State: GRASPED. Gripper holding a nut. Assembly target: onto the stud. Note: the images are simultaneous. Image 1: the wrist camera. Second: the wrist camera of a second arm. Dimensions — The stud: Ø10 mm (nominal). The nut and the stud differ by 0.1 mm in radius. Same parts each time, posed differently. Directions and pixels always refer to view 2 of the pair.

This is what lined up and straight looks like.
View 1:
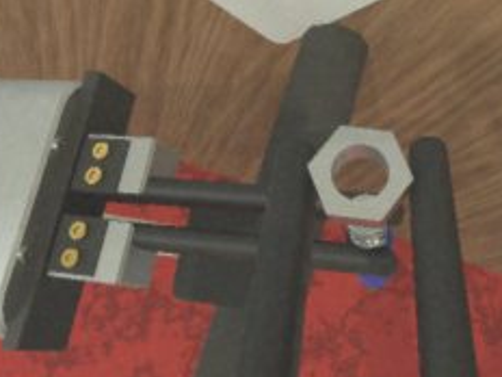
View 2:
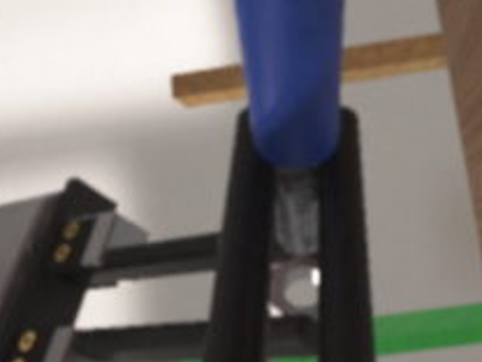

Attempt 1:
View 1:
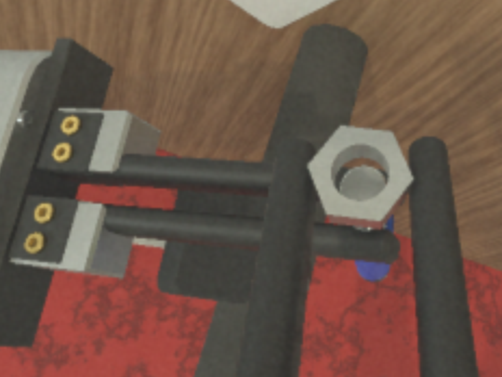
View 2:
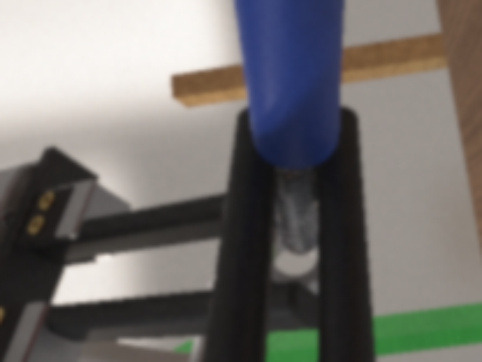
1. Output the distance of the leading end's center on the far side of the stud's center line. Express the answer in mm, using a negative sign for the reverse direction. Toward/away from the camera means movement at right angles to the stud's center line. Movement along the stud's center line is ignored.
+0.3
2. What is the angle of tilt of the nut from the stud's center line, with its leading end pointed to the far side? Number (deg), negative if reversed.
0
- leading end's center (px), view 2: (294, 253)
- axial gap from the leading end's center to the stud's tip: 10.4 mm
